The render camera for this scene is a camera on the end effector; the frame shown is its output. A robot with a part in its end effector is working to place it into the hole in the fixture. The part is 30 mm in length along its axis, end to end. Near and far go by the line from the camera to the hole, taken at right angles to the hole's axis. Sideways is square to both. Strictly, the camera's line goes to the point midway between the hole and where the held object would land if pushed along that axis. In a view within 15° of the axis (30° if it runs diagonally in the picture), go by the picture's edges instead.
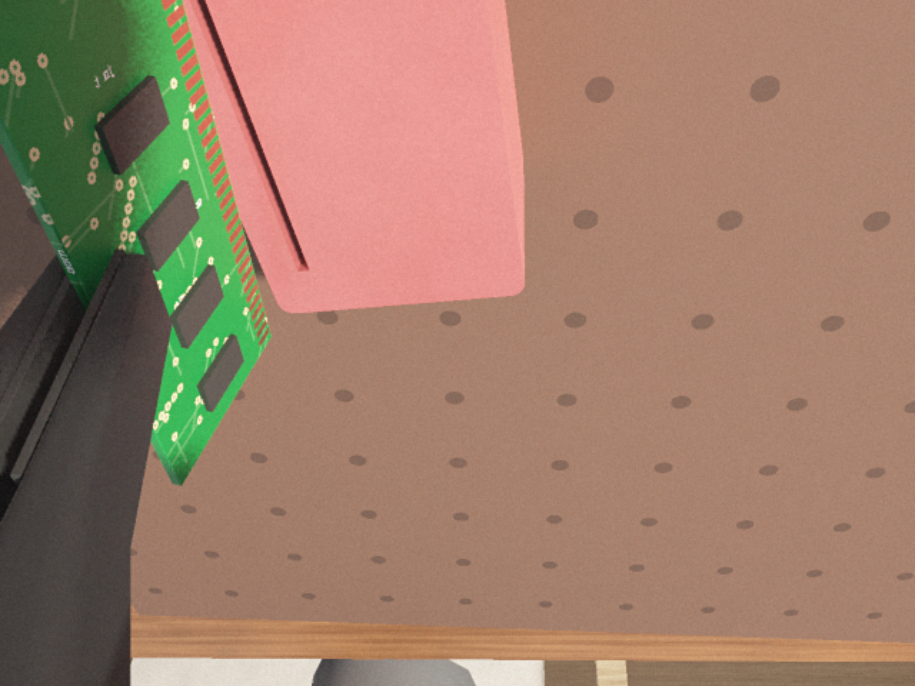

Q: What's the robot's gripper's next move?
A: Swing the part's tail end 10° right and 9° closer to the camera, pivoting on its leading end. Roll it 9° counterclockwise, as seen from its tail end. Shift the part 0.4 cm left and 0.8 cm closer to the camera. Then slide it straight in.
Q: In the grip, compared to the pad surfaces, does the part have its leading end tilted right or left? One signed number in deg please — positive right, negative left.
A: 16
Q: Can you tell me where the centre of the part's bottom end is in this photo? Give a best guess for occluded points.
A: [222, 165]
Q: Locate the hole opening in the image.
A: [228, 78]
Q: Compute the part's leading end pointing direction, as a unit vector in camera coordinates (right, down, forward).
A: [0.28, -0.72, 0.64]
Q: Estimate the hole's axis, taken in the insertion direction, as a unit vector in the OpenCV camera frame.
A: [0.05, -0.72, 0.69]
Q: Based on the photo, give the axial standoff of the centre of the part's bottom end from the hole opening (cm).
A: 0.7
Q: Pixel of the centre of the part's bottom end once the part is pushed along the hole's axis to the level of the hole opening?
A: [234, 137]
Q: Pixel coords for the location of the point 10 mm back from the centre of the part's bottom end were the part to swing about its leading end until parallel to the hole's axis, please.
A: [201, 210]
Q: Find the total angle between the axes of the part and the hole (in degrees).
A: 13
